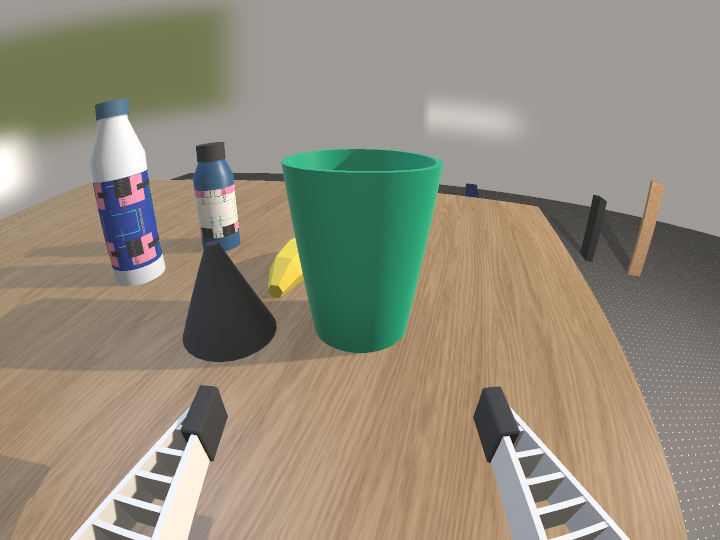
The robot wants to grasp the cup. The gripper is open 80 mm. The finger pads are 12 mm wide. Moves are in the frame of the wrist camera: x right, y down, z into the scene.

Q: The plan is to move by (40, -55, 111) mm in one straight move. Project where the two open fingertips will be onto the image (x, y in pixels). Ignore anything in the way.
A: (355, 247) and (482, 248)

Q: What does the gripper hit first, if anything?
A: The cup

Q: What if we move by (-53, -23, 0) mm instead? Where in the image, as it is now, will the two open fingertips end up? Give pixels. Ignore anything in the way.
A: (93, 322) and (306, 335)

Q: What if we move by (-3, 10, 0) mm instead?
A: (217, 429) and (465, 431)

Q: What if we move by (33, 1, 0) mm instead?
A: (325, 411) and (562, 395)

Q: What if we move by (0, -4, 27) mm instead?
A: (248, 368) and (455, 368)

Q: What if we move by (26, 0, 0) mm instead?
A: (302, 407) and (546, 395)

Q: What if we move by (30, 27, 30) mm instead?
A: (328, 440) and (515, 429)

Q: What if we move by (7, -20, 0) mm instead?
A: (239, 341) and (501, 340)
